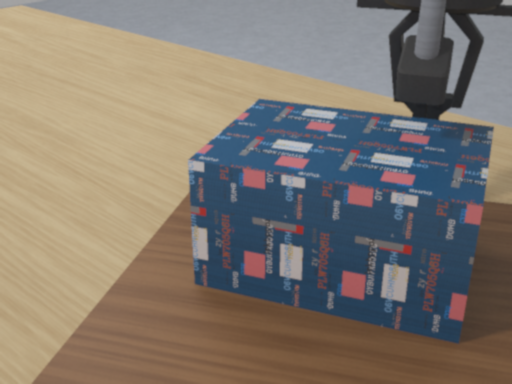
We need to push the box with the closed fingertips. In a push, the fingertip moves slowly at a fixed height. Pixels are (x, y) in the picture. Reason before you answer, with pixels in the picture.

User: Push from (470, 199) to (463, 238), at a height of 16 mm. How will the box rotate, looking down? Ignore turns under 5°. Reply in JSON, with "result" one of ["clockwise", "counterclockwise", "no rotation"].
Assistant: Center of mass: (345, 204)
Looking along the push, its line passes 76 mm left of the center of mass.
Pushing on the left turns it clockwise.
Answer: {"result": "clockwise"}
